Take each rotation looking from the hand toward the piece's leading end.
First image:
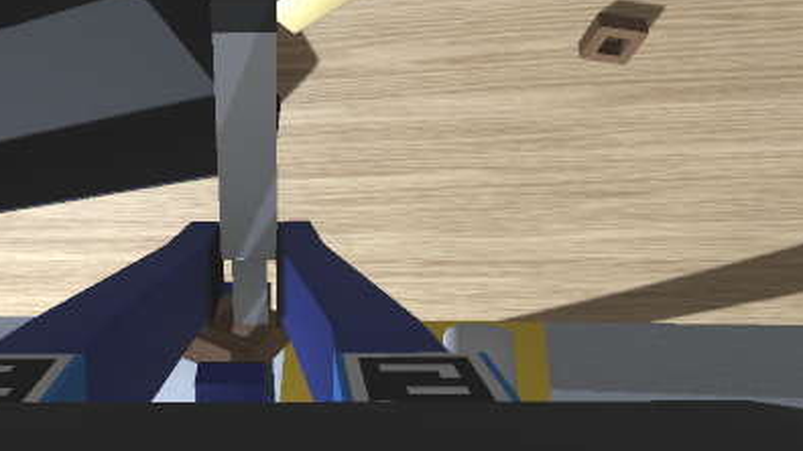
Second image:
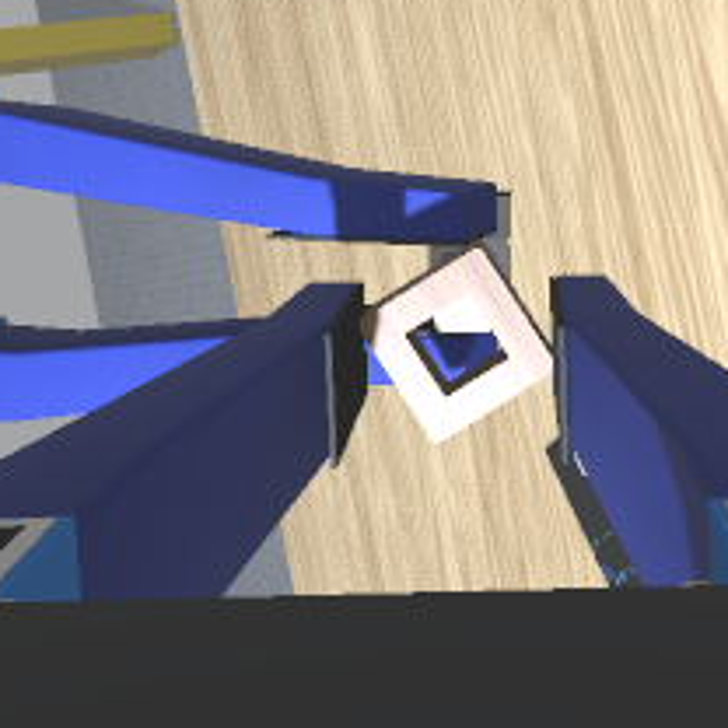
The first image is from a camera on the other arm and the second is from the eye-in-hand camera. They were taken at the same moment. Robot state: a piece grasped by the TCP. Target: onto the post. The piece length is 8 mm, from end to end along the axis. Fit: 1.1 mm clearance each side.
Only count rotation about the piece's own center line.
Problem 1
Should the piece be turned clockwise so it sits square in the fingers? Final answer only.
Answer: yes
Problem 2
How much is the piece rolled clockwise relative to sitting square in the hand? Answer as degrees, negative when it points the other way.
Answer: -30.7
